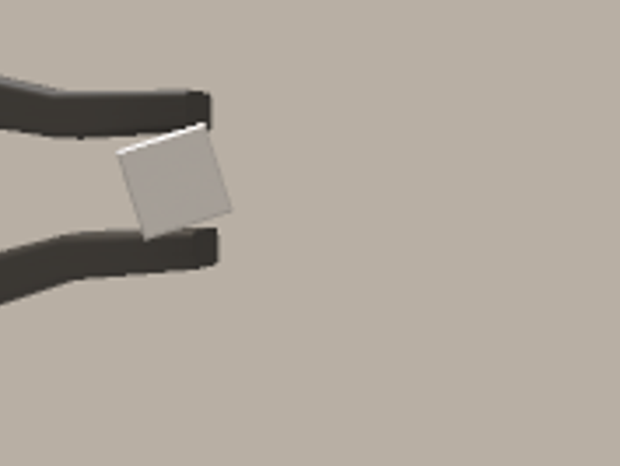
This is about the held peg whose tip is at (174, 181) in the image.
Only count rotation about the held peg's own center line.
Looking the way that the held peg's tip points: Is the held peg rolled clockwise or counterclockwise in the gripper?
Clockwise
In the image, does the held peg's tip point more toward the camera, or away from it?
Toward
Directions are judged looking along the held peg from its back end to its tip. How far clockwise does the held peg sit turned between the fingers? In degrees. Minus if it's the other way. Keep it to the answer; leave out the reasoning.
15
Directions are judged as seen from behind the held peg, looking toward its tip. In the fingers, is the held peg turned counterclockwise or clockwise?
Clockwise
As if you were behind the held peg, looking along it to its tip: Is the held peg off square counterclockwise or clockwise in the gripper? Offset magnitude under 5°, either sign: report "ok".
Clockwise
